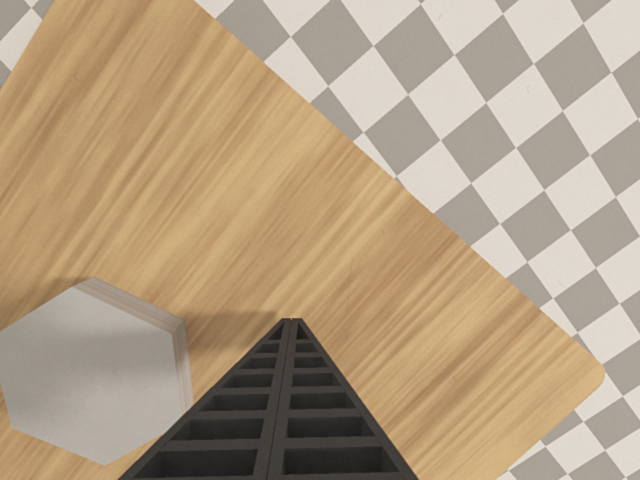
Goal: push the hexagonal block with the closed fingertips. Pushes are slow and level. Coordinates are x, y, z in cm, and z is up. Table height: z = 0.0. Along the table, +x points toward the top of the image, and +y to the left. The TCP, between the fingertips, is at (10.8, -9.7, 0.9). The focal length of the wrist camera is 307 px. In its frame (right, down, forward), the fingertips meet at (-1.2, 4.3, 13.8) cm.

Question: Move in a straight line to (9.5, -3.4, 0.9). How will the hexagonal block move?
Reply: It slides along with almost no turn.

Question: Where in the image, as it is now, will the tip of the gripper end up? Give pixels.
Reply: (154, 363)

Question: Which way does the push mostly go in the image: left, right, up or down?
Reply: left
